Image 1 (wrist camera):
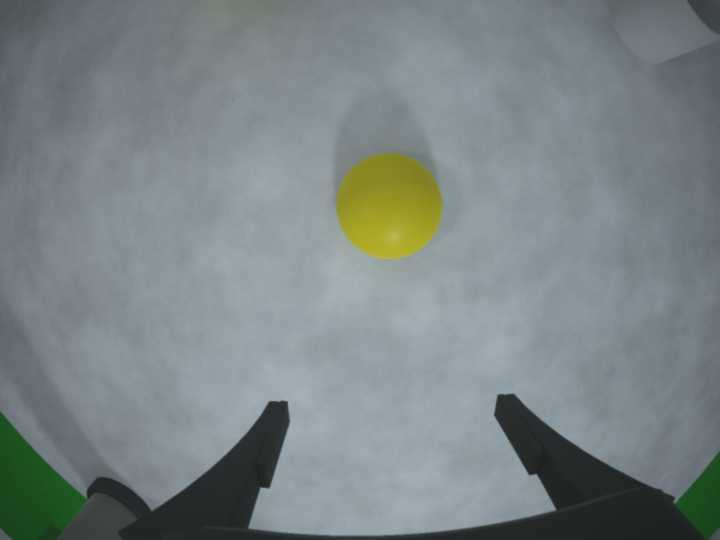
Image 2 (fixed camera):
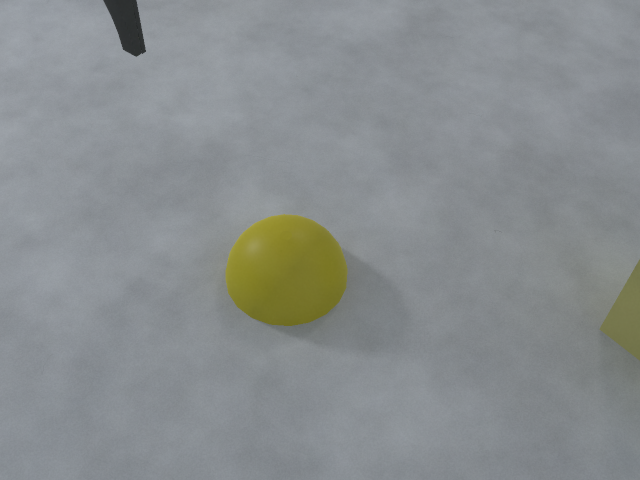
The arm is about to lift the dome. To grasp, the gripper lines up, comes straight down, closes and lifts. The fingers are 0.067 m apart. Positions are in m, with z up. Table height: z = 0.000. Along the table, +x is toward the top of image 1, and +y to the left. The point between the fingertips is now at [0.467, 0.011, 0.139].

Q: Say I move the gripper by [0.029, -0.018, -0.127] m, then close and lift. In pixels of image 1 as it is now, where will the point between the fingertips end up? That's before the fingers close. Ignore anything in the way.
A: [405, 259]

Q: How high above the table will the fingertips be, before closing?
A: 0.012 m

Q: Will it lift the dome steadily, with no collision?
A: No
